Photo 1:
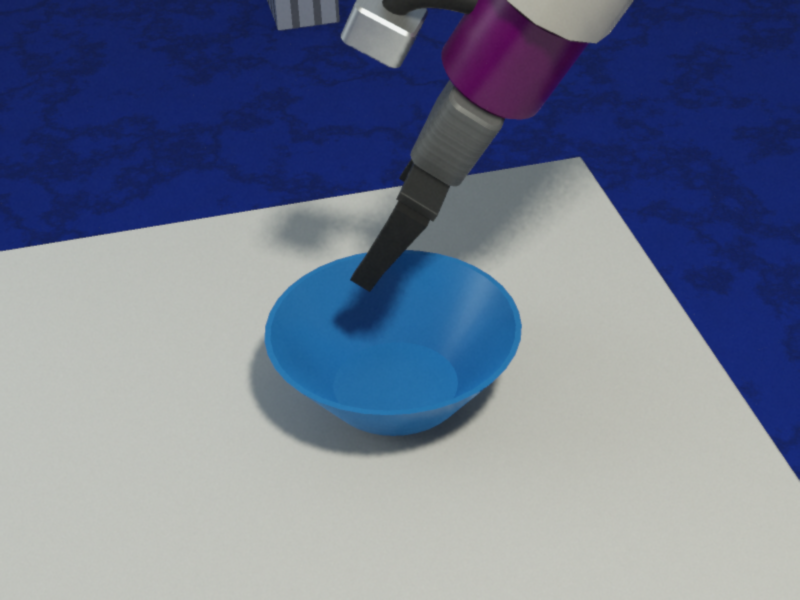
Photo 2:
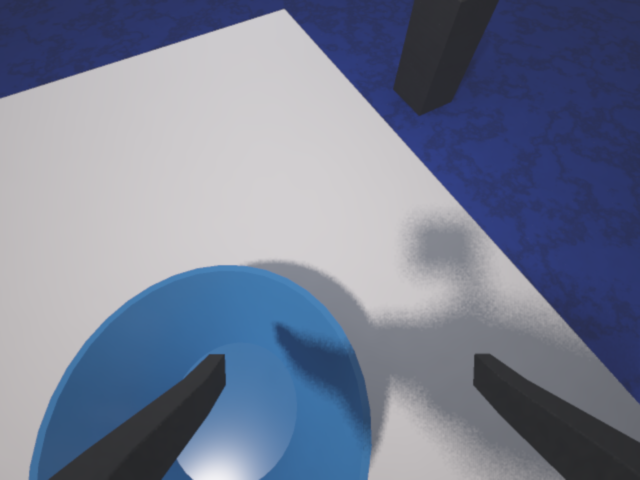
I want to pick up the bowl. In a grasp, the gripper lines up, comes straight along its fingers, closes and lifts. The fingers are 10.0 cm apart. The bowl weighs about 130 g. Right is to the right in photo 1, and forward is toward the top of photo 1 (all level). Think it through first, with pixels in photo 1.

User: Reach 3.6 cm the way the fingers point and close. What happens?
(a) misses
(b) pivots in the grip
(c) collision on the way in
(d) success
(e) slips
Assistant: Open fingertips: [336, 317] and [382, 221]
Their height above the table: 3.7 cm
Way in: clear.
The fingers overlap it by 1.6 cm from their tips.
Width at the pads: 1.8 cm
Once gripped, the pads press on it about 25° from head-on.
Weight: about 130 g
Center of mass: [394, 361]
That's more twist than the pads can resist.
Answer: b
